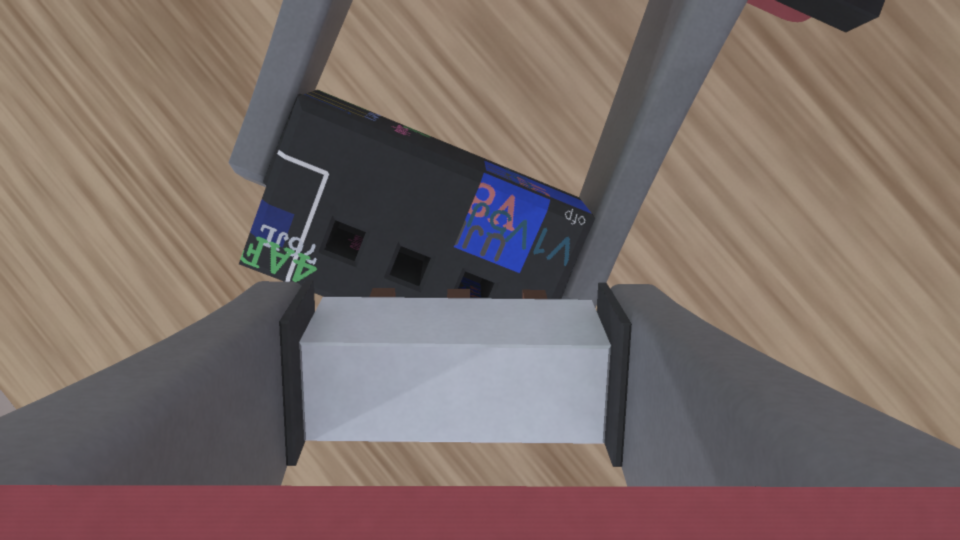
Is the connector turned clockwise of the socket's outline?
No.
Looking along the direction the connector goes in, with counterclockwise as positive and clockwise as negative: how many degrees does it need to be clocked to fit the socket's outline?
-22°
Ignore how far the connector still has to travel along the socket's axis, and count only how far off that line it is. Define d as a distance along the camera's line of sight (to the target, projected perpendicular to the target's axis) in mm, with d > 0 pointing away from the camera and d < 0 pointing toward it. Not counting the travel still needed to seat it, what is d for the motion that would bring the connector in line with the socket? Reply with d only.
-1.3
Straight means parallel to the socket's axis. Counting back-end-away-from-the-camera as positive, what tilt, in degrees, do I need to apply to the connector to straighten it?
-2 degrees
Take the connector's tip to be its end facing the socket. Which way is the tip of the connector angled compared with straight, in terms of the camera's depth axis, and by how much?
Toward the camera, 2°
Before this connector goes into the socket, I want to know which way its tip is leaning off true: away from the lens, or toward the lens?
Toward the lens
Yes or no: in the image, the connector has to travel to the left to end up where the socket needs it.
Yes
